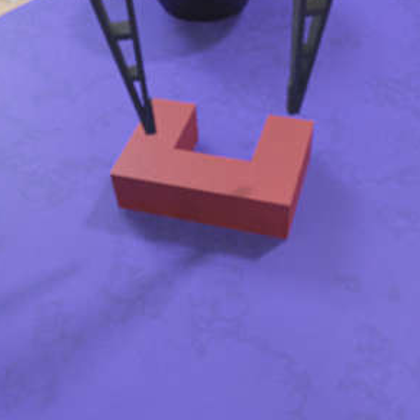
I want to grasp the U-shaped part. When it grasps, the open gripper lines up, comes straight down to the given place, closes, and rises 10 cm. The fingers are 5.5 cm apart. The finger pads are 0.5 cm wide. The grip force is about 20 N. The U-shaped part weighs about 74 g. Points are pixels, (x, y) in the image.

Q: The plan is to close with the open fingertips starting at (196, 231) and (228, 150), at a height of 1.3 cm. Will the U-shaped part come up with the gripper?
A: Yes.
